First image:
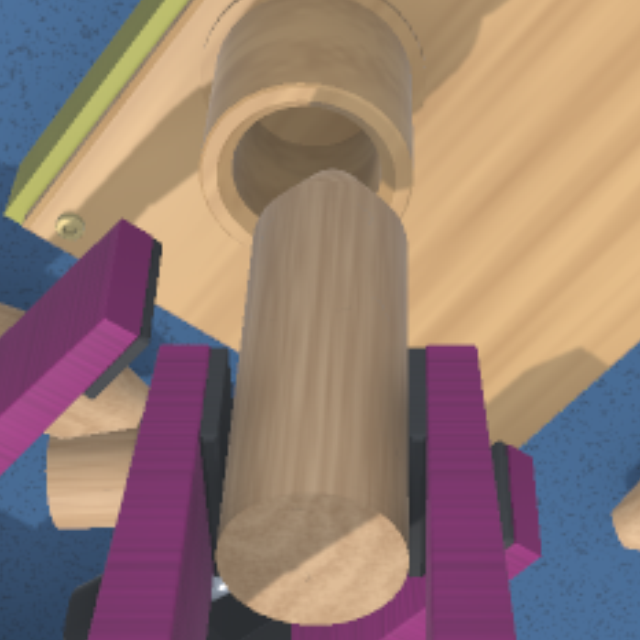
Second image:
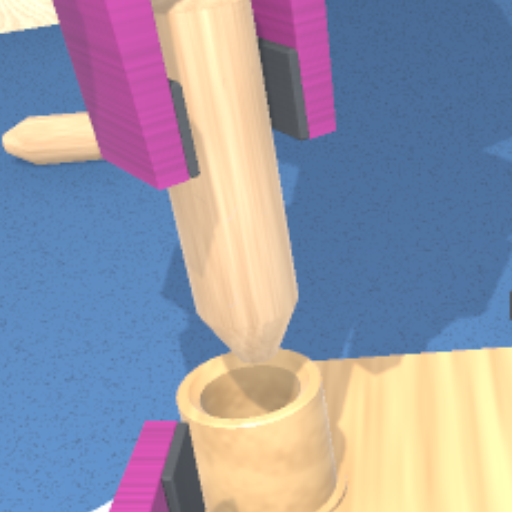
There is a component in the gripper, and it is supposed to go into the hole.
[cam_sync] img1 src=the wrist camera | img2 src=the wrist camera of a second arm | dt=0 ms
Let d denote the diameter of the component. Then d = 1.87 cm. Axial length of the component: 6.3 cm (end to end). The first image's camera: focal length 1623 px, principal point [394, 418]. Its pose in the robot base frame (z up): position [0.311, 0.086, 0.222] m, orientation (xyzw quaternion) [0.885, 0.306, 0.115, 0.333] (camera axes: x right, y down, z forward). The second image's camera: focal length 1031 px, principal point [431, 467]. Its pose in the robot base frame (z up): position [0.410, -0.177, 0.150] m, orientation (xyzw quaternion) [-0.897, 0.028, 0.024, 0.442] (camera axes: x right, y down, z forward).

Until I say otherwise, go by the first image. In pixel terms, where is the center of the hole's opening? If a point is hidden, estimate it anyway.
[306, 179]
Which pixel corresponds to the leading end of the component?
[333, 194]
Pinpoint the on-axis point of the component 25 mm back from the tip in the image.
[326, 317]
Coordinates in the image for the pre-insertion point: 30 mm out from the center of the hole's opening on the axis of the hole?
[295, 323]
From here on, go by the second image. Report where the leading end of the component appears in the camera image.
[257, 353]
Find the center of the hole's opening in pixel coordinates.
[248, 384]
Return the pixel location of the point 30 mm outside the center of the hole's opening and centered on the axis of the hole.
[218, 238]
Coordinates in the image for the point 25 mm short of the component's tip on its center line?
[233, 230]
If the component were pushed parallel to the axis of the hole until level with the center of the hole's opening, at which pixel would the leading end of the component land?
[262, 374]
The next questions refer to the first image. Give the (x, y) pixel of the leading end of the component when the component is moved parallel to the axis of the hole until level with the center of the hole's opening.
[334, 173]
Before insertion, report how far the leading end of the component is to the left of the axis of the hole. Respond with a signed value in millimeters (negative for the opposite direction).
-3.5
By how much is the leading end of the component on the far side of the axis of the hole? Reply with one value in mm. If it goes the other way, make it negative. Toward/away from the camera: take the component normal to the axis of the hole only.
-1.3
